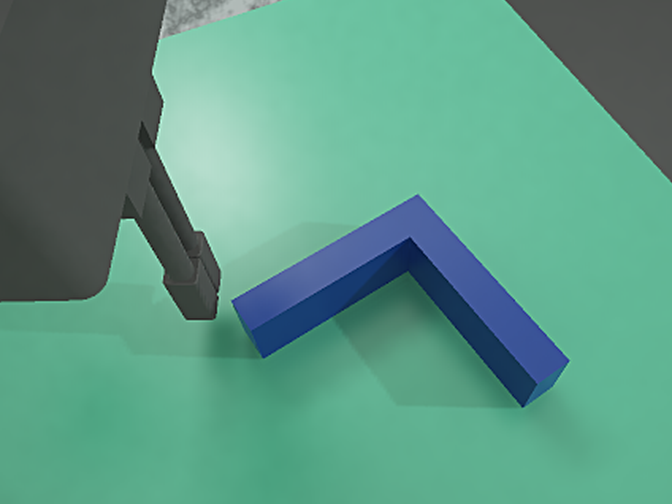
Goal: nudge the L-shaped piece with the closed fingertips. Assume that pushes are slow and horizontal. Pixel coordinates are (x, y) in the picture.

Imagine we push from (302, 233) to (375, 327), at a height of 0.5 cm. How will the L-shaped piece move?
It slides, and turns counterclockwise by about 30° (seen from above).
